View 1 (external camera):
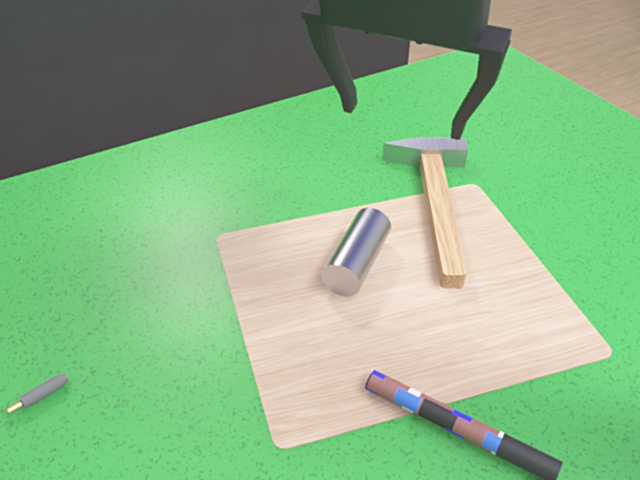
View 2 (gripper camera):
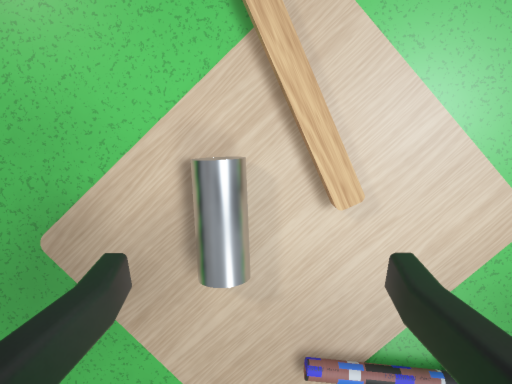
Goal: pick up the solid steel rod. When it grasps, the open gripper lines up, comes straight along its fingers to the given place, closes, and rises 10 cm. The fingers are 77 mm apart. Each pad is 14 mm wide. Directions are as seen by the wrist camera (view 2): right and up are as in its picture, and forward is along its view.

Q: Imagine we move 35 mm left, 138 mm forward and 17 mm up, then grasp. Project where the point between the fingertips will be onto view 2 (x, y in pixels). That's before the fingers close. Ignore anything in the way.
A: (206, 202)

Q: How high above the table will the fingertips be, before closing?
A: 11 mm

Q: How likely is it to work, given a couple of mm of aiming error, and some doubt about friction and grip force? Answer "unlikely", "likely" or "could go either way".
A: likely

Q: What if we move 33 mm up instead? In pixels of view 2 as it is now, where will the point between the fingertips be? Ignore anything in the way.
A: (258, 160)

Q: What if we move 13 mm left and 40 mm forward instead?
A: (226, 250)

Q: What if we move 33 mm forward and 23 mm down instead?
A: (257, 313)
